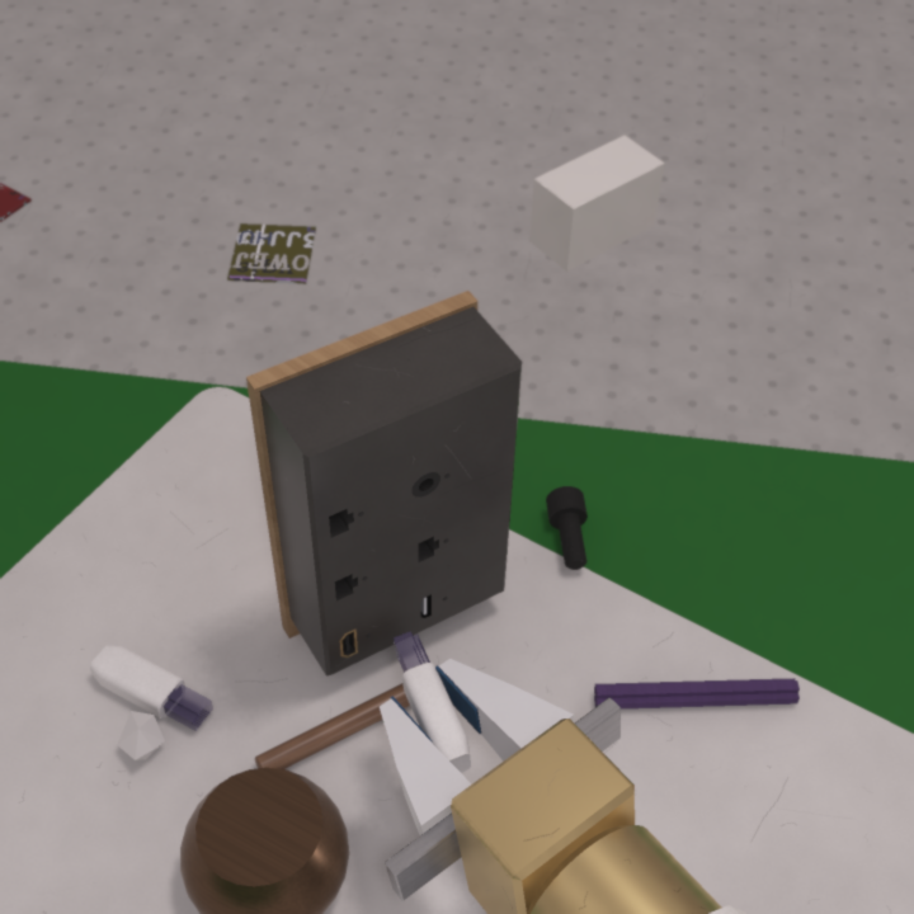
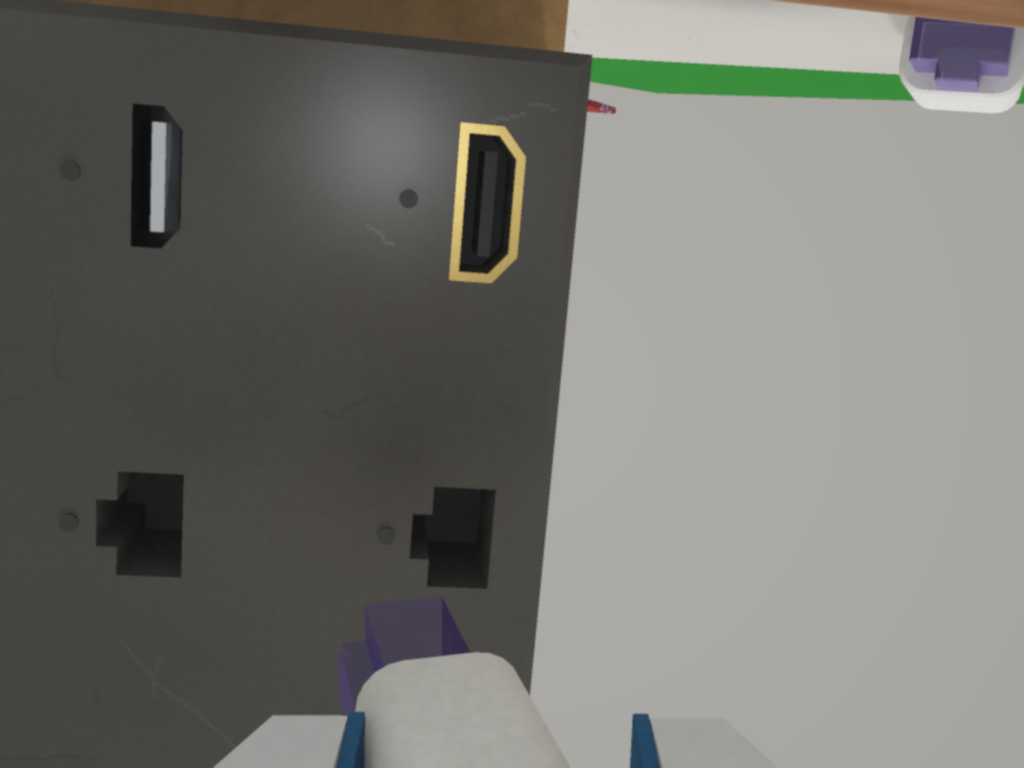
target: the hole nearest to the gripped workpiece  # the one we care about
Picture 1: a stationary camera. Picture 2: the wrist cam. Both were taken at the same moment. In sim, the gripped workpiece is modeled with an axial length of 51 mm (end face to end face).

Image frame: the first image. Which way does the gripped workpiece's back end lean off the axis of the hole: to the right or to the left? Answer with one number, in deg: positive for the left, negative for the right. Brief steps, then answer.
Leading end at (403, 642)
50 mm back along its center line: (456, 762)
If it were straight, that would be at (477, 753)
The difference has a component of 22.4 px to the left
At about 3.04 px/mm, that's 22.4 / 3.04 = 7.4 mm
Its back end leans asin(7.4 / 50) = 9° that way, so its leading end points to the right
Final answer: 9
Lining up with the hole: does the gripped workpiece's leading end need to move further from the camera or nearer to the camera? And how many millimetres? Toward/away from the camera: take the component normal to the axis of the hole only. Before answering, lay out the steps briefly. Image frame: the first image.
The first image: leading end at (403, 642), hole at (344, 587)
The second image: leading end at (403, 662), hole at (461, 538)
Let g be the gap along the axis, d the offset away from the first image's camera, and s the offset to the right in the first image
s ≈ 6.7 mm
In the first image it looks 27.8 mm out along the axis: 0.85 g + 0.53 d = 27.8
In the second image it looks 9.3 mm out along the axis: 0.35 g - 0.93 d + 0.03 s = 9.3
Solving: g = 31.4 mm, d = 2.0 mm
Final answer: 2.0 mm nearer
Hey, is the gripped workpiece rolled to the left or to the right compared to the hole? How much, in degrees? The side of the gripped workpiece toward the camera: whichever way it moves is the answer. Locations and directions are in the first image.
4 deg left
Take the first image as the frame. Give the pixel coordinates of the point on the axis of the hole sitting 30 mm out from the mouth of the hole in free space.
(383, 648)
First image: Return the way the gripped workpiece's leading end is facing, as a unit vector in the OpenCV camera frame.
[-0.38, -0.71, 0.60]
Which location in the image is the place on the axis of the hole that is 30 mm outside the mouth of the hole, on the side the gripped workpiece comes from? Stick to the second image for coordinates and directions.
(484, 658)
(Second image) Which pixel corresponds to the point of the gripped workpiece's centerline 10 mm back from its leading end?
(425, 721)
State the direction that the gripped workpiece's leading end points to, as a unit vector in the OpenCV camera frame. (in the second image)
[-0.26, -0.21, 0.94]
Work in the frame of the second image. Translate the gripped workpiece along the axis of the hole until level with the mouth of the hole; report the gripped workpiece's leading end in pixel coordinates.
(399, 534)
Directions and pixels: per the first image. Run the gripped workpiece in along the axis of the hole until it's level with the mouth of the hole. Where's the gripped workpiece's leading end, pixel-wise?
(361, 579)
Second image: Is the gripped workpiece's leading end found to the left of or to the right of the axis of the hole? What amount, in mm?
6.9 mm left
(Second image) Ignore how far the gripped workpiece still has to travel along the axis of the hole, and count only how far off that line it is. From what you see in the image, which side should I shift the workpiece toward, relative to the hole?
The right
